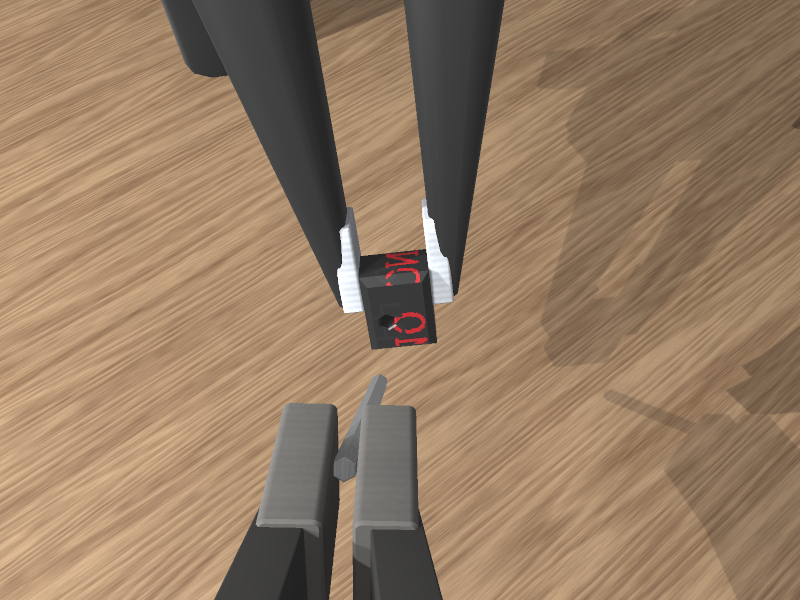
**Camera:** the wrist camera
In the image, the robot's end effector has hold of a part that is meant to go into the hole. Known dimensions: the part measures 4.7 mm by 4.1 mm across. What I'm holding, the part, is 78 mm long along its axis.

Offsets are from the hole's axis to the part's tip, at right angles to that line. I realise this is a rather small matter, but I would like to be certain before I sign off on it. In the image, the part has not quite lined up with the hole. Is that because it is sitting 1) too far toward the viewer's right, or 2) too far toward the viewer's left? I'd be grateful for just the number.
2

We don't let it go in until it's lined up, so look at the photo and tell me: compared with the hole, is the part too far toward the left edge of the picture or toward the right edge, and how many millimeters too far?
Toward the left edge, 1.9 mm

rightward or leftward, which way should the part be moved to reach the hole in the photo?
rightward

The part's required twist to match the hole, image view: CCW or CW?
CCW

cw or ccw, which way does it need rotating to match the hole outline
ccw

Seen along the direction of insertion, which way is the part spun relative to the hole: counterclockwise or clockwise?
It's spun clockwise.

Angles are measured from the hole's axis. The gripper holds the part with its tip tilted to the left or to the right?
The tip is tilted to the right.

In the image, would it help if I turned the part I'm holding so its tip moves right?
No

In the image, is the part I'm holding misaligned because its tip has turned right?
Yes

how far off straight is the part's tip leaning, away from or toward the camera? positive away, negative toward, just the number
+29°

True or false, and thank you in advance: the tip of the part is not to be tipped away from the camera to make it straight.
True

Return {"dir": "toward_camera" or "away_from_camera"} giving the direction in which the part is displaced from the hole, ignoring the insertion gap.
{"dir": "away_from_camera"}
